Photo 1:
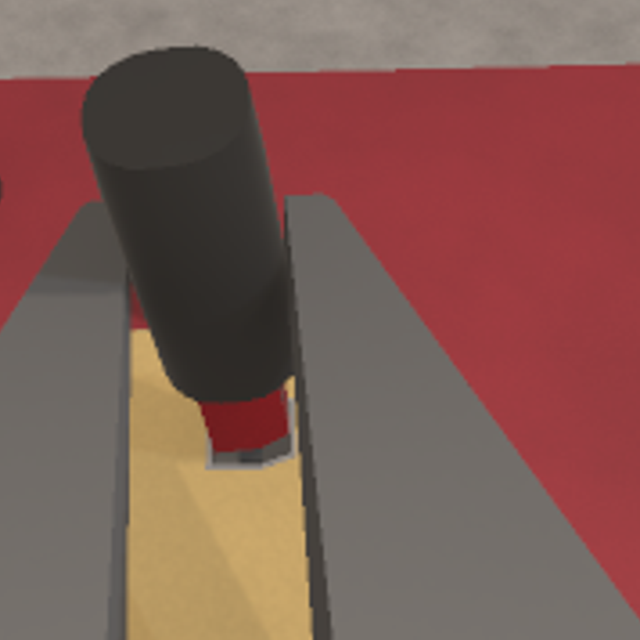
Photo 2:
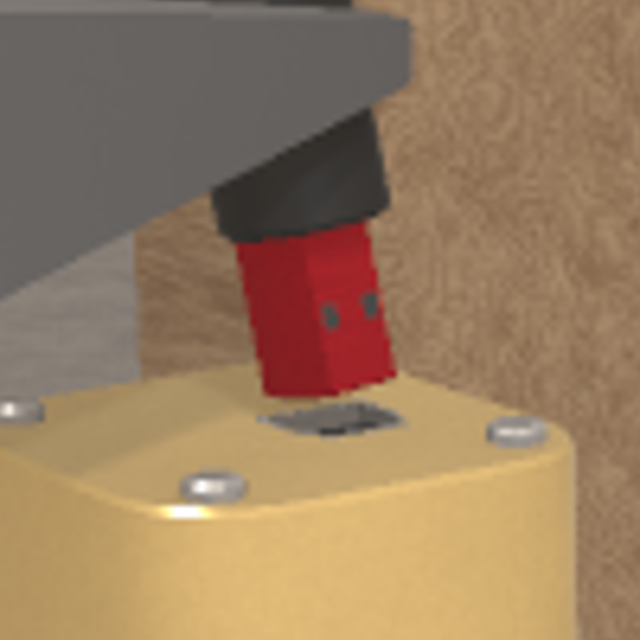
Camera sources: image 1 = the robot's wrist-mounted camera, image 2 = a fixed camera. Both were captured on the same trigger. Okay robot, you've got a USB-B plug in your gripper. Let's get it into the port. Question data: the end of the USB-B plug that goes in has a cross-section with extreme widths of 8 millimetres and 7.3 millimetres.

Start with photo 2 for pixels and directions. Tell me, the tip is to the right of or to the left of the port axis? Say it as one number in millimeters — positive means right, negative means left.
0.0

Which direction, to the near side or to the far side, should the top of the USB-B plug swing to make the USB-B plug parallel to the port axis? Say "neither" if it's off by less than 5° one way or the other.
neither

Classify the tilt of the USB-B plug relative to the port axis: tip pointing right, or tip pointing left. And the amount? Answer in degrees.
9° right
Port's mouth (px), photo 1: [251, 427]
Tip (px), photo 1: [250, 412]
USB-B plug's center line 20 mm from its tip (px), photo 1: [218, 298]
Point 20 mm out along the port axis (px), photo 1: [251, 296]
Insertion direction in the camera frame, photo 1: [0.02, 0.74, 0.67]
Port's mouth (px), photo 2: [338, 420]
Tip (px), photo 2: [337, 386]
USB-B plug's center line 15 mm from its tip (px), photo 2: [297, 183]
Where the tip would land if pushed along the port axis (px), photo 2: [338, 420]
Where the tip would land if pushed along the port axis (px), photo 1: [250, 427]

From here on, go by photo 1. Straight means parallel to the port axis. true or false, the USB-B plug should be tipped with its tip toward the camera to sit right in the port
true

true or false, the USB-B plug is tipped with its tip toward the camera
false
